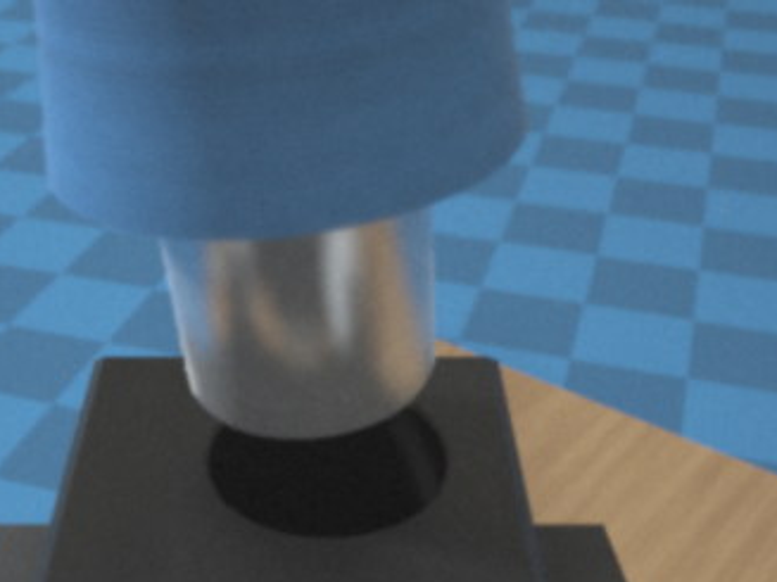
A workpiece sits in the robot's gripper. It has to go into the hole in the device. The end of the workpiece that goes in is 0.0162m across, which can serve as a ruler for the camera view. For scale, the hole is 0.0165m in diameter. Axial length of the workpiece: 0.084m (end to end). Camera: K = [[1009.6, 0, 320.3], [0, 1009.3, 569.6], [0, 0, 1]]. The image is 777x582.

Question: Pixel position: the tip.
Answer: (312, 370)
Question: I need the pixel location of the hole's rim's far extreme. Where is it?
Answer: (326, 383)
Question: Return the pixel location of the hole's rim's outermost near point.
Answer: (327, 535)
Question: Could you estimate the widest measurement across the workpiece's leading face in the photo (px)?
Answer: 232 px
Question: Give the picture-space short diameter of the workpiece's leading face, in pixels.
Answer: 123 px
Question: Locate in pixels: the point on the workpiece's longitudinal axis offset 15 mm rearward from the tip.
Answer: (286, 140)
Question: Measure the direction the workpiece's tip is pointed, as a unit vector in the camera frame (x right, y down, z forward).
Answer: [0.09, 0.73, 0.68]
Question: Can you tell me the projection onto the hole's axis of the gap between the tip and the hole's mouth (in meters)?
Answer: 0.006 m
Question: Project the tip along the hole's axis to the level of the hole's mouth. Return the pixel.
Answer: (312, 436)
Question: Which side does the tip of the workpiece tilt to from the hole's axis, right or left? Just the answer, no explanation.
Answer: Right
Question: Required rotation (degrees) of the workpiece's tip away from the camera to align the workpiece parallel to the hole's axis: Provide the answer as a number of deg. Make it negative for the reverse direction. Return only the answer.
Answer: 3
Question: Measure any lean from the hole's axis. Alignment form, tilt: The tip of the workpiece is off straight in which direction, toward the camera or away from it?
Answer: The tip is off straight by 3° toward the camera.
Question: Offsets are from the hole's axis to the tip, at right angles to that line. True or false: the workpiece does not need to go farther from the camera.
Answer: True
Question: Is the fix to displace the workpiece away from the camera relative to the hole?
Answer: No
